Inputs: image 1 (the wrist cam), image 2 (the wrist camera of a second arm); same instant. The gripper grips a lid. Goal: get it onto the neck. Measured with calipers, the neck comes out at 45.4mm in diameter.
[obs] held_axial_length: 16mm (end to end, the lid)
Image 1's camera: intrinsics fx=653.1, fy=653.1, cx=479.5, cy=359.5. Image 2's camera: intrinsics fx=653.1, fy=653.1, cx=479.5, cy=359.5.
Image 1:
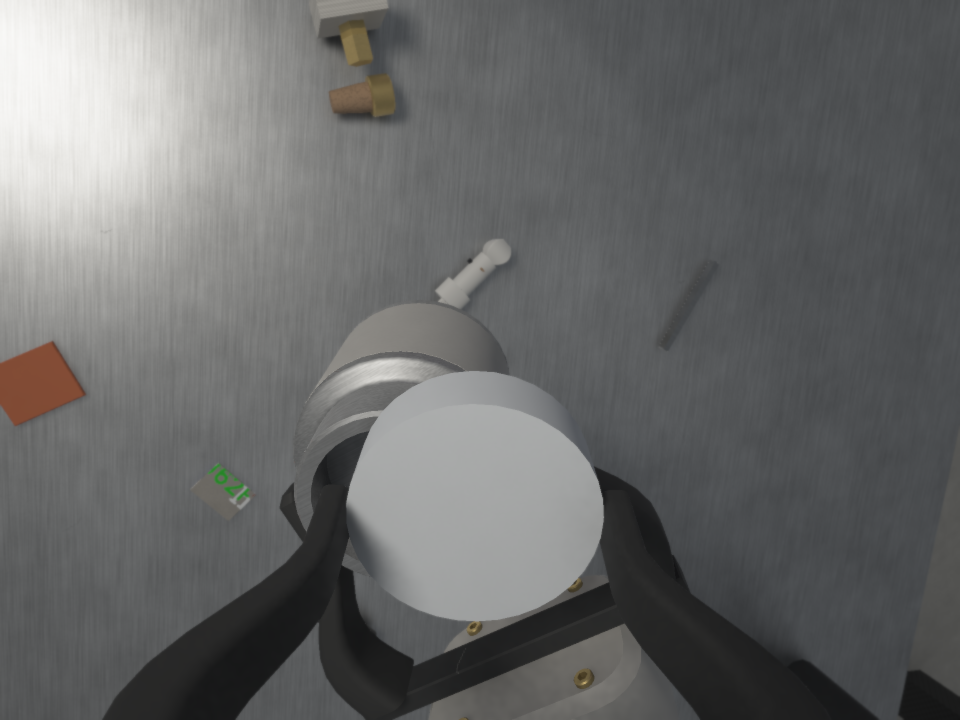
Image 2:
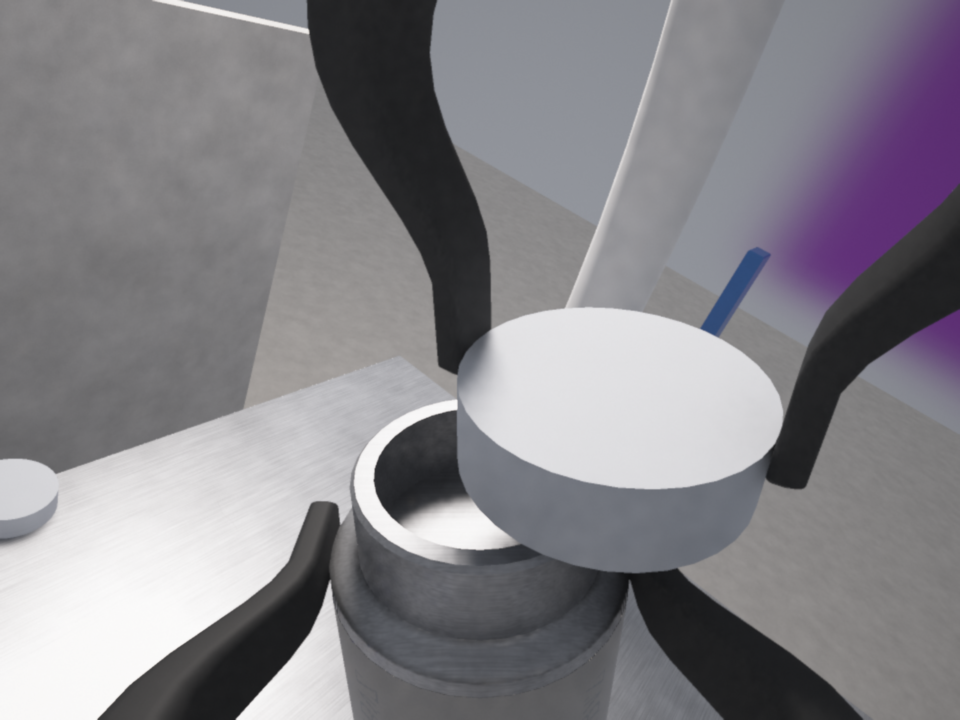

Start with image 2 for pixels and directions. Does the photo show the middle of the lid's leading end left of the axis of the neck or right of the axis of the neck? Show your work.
Leading end at (603, 457), neck at (480, 468)
Gap along the axis ≈ 3.8 mm
Pushed straight on, it lands at (601, 474)
Its miss has a component of 121.3 px right
Scale that way ≈ 5.76 px/mm
Offset = 121.3 / 5.76 = 21.1 mm
So: Right

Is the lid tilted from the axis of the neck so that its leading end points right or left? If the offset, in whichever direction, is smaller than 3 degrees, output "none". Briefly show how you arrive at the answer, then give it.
Leading end at (603, 457)
10 mm back along its center line: (610, 409)
If it were straight, that would be at (609, 409)
The difference has a component of 0.9 px right
At about 6.24 px/mm, that's 0.9 / 6.24 = 0.1 mm
Its back end leans asin(0.1 / 10) = 1° that way, so its leading end points left
So: none

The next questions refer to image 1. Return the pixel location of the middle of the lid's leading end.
(475, 476)

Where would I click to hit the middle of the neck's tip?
(392, 502)

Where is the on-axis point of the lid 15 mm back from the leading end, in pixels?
(474, 518)

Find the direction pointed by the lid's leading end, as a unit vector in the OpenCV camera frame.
[0.00, -0.37, 0.93]

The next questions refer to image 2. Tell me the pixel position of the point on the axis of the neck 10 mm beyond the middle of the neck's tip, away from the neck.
(480, 422)

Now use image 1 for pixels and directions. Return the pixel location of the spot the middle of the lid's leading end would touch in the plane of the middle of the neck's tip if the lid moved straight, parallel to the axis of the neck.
(476, 467)
